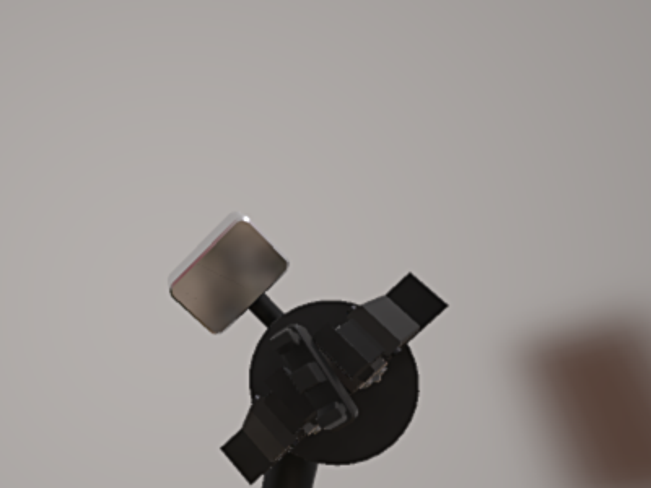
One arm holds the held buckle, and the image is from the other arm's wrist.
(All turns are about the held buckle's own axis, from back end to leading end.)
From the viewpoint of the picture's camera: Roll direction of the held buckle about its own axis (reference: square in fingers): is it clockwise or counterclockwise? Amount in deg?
Clockwise, 12°

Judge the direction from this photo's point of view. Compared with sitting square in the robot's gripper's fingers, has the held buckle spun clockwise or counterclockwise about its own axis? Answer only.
Clockwise
